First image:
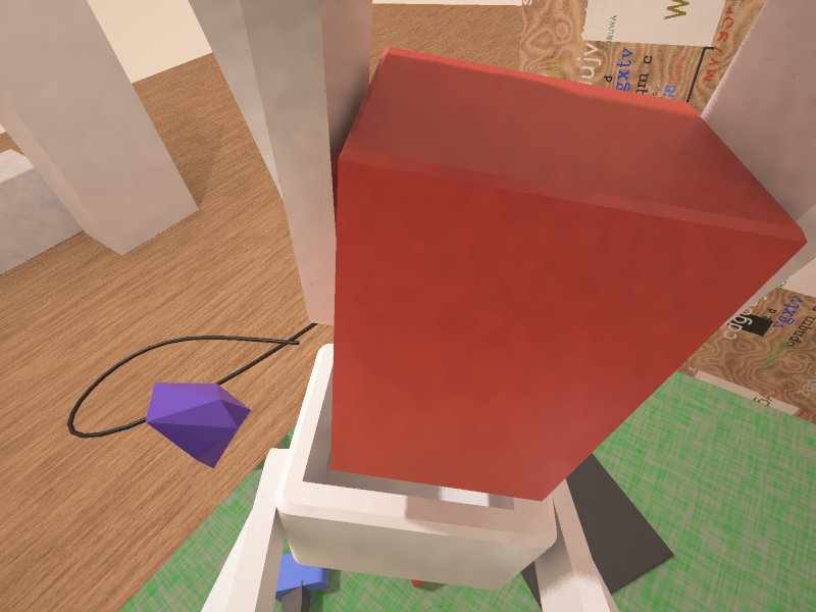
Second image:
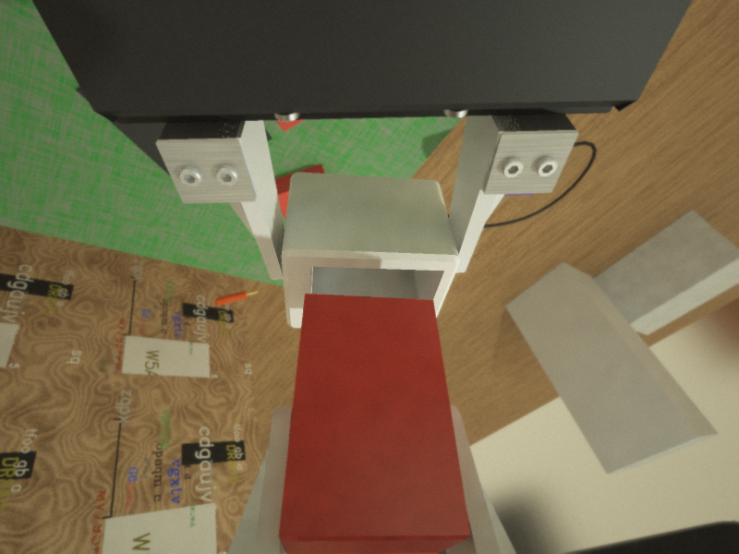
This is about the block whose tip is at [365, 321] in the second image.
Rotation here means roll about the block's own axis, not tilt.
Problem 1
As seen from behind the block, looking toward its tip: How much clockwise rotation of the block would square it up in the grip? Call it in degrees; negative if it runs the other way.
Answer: 0

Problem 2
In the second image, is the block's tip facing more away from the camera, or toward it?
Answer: away
